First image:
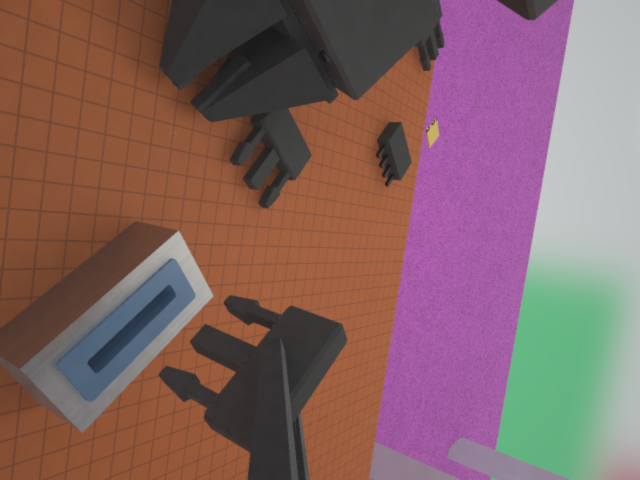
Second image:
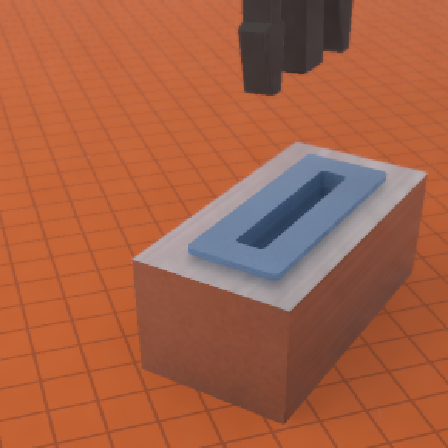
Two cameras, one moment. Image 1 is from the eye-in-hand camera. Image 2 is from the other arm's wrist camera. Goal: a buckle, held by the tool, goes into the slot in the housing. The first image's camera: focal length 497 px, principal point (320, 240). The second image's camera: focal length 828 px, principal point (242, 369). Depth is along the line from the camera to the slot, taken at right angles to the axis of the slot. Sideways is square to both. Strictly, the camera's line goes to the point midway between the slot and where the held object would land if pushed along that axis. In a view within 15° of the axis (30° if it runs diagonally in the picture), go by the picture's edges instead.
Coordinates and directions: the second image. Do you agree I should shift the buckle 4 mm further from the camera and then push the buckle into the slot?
Not yet. Swing the buckle's rear end 2.2° to the right and 2.8° nearer to the camera, pivoting on its leading end. Twist it 2.7° clockwise, as seen from its rear end. Then make that move, and guide it straight in.
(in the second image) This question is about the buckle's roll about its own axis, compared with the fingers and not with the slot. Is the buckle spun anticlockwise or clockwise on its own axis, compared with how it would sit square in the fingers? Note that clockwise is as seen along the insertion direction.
anticlockwise
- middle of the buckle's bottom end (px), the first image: (199, 337)
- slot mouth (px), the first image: (135, 326)
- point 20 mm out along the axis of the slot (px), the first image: (176, 343)
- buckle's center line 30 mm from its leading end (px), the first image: (279, 375)
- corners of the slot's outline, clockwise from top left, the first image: (86, 362), (169, 283), (177, 295), (96, 375)
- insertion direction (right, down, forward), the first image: [-0.81, -0.16, 0.56]
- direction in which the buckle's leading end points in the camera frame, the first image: [-0.81, -0.22, 0.54]
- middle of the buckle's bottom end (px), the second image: (300, 68)
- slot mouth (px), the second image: (295, 206)
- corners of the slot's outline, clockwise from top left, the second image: (234, 241), (322, 170), (348, 176), (262, 249)
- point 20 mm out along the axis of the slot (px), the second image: (300, 102)
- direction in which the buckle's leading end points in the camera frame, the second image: [0.03, 0.82, 0.57]
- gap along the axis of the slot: 27 mm
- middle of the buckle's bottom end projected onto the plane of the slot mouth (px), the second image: (292, 216)
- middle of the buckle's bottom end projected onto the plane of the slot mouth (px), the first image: (141, 314)
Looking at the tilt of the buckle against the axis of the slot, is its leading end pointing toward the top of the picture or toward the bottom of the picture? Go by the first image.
up
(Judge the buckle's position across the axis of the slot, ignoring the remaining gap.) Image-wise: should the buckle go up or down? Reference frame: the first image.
Down
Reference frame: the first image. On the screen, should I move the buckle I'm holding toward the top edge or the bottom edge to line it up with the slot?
bottom
